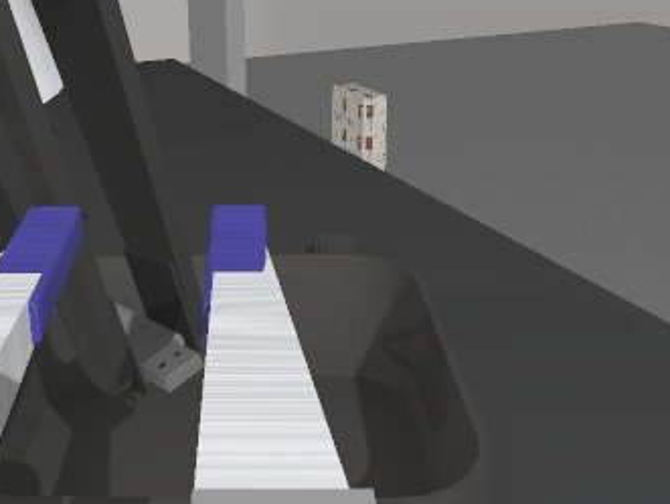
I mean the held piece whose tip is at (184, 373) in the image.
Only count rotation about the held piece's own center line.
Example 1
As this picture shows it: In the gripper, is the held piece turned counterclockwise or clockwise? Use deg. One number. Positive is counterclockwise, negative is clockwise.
5
